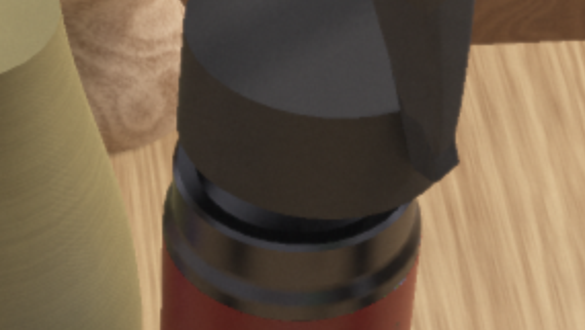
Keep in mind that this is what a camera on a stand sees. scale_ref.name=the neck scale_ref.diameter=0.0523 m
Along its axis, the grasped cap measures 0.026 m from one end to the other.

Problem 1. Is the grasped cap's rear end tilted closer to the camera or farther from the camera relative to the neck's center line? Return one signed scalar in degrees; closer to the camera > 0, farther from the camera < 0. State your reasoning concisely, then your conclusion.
If it were straight, the grasped cap would be seen about 47° from end-on
It's seen about 51° from end-on
Its rear end leans 51 - 47 = 4° farther from the camera, so its lower end points closer to the camera
Answer: -4
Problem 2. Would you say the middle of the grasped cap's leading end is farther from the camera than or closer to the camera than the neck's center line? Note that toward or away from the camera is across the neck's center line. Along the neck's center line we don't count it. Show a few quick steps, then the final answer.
Lower end at (314, 128), neck at (295, 161)
Gap along the axis ≈ 15.1 mm
Pushed straight on, it lands at (310, 180)
Its miss has a component of 17.9 px closer to the camera
Scale that way ≈ 3.26 px/mm
Offset = 17.9 / 3.26 = 5.5 mm
Answer: closer
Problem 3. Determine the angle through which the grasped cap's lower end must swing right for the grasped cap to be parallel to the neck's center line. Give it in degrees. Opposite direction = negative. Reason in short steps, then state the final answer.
Lower end at (314, 128)
20 mm back along its center line: (323, 52)
If it were straight, that would be at (319, 56)
The difference has a component of 3.3 px right
At about 4.99 px/mm, that's 3.3 / 4.99 = 0.7 mm
Its rear end leans asin(0.7 / 20) = 2° that way, so its lower end points left
Answer: 2
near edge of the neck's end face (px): (289, 244)
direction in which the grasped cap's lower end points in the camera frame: [0.01, 0.78, 0.63]
